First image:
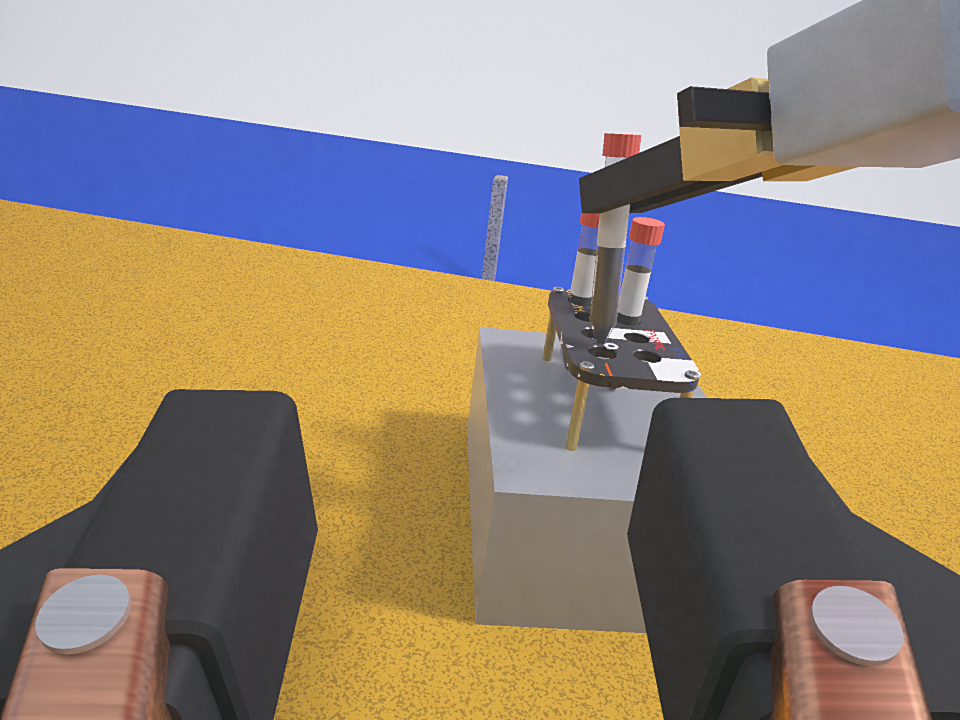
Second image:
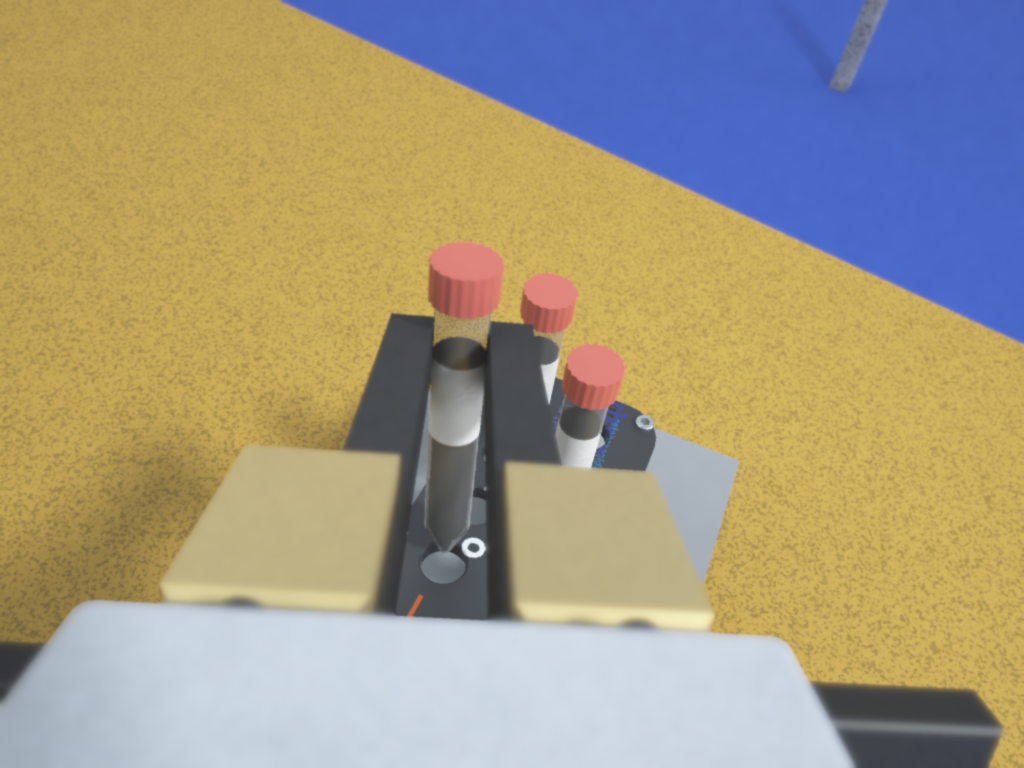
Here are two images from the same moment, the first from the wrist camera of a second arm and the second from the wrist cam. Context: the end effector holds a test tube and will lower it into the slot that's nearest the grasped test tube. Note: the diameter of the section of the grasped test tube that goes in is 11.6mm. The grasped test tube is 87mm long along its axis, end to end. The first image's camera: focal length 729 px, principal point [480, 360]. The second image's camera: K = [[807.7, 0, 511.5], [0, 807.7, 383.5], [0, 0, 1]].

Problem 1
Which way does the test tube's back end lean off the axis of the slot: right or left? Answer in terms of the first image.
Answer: left
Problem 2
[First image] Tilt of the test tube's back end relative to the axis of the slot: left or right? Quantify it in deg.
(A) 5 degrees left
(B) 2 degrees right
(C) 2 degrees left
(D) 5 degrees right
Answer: A
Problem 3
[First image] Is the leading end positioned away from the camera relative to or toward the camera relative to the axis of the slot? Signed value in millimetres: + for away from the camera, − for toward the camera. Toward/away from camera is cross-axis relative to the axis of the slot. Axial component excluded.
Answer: 2.2
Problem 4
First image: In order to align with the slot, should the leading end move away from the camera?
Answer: no
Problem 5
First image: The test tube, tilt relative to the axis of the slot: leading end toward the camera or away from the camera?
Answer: toward
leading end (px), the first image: [600, 345]
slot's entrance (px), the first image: [602, 352]
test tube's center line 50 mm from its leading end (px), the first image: [612, 228]
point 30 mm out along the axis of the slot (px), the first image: [616, 286]
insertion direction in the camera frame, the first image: [-0.11, 0.89, 0.44]
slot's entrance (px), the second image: [443, 561]
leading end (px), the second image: [444, 548]
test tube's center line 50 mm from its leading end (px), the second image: [455, 405]
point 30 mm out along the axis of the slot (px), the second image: [448, 496]
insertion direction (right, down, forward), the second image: [-0.10, 0.67, 0.74]
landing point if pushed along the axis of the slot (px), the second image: [444, 552]
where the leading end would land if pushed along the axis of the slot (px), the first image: [599, 349]
